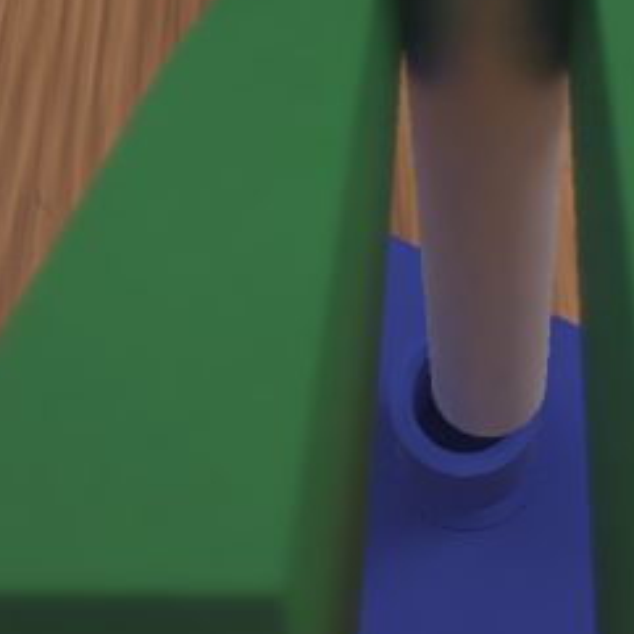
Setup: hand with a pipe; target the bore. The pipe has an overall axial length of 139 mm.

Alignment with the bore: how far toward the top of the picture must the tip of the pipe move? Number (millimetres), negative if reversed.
3.2
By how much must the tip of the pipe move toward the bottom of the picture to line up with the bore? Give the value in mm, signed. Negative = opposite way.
-3.2
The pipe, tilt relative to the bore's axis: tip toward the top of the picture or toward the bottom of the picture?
Down
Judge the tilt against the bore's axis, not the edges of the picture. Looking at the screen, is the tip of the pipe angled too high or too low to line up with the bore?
Too low
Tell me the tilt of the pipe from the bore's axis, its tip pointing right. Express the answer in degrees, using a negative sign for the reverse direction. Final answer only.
1
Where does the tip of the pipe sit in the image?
[488, 380]
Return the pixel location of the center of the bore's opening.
[466, 393]
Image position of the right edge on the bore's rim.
[521, 394]
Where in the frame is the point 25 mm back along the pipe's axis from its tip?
[487, 256]
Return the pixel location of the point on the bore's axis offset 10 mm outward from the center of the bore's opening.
[466, 367]
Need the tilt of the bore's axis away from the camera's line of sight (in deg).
15
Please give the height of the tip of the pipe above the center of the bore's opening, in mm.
16.4
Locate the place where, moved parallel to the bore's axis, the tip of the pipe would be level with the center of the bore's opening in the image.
[487, 423]
